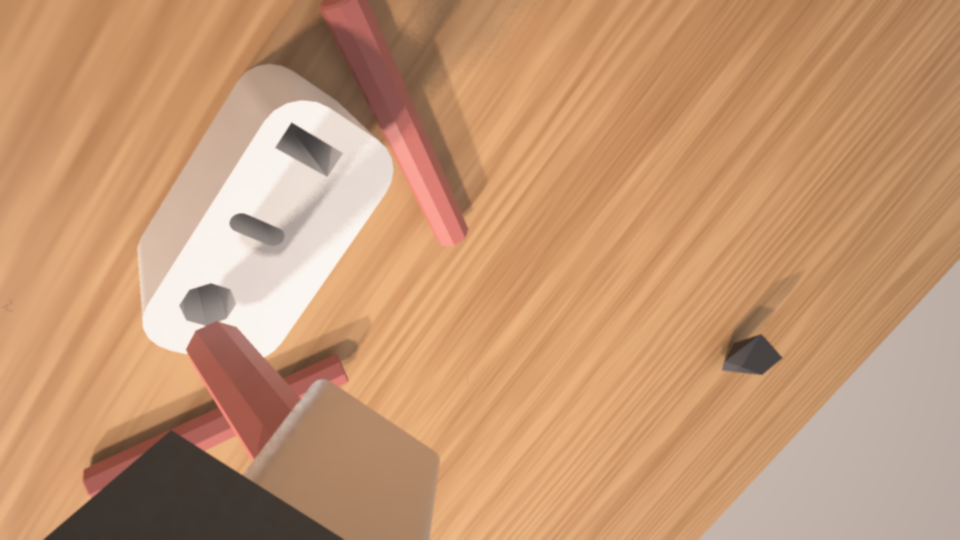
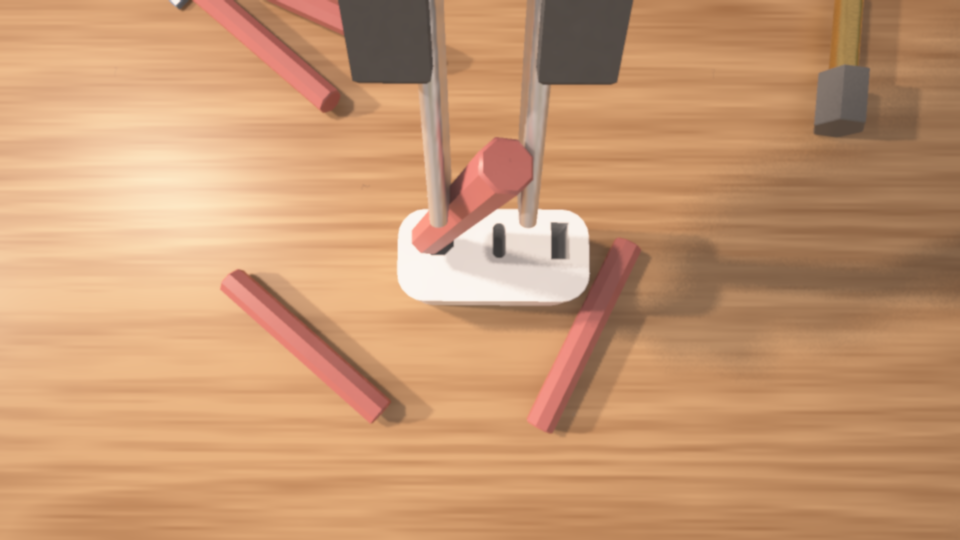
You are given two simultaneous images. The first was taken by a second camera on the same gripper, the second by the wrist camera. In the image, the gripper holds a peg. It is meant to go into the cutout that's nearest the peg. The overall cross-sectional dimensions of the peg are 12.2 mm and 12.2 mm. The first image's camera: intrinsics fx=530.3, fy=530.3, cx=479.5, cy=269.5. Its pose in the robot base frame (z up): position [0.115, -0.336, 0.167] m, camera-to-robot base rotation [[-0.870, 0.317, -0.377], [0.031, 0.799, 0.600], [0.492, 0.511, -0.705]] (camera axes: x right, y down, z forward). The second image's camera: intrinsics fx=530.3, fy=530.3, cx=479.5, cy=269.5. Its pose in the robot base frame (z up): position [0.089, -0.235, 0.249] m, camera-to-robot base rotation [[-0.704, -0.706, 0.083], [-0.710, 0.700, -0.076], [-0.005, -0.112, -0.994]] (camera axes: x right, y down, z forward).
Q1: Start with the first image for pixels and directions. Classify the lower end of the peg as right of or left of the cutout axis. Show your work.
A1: Tip at (214, 345), cutout at (208, 304)
Gap along the axis ≈ 13.0 mm
Pushed straight in, it lands at (207, 315)
Its miss has a component of 2.9 px left
Scale that way ≈ 4.29 px/mm
Offset = 2.9 / 4.29 = 0.7 mm
=> left
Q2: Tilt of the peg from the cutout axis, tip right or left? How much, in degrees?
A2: 10° left
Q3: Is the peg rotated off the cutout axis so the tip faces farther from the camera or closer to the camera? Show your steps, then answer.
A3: Tip at (214, 345)
30 mm back along its center line: (254, 398)
If it were straight, that would be at (234, 433)
The difference has a component of 23.4 px closer to the camera
At about 3.41 px/mm, that's 23.4 / 3.41 = 6.9 mm
Its tail end leans asin(6.9 / 30) = 13° that way, so its tip points farther from the camera
=> farther
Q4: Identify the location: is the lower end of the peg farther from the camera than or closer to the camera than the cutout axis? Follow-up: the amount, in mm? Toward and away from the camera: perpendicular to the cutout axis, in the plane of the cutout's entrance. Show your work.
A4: Tip at (214, 345), cutout at (208, 304)
Gap along the axis ≈ 13.0 mm
Pushed straight in, it lands at (207, 315)
Its miss has a component of 10.1 px farther from the camera
Scale that way ≈ 3.11 px/mm
Offset = 10.1 / 3.11 = 3.2 mm
=> 3.2 mm farther
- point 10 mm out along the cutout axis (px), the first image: (213, 327)
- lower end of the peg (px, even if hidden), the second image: (427, 238)
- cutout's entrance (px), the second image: (438, 240)
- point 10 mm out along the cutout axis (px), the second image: (436, 235)
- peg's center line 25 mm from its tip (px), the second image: (441, 225)
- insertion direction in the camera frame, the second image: [0.00, 0.11, 0.99]
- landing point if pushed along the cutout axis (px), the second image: (430, 243)
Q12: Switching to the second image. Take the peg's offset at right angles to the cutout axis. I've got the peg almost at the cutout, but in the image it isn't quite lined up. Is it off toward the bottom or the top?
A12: bottom
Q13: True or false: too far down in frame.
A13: True
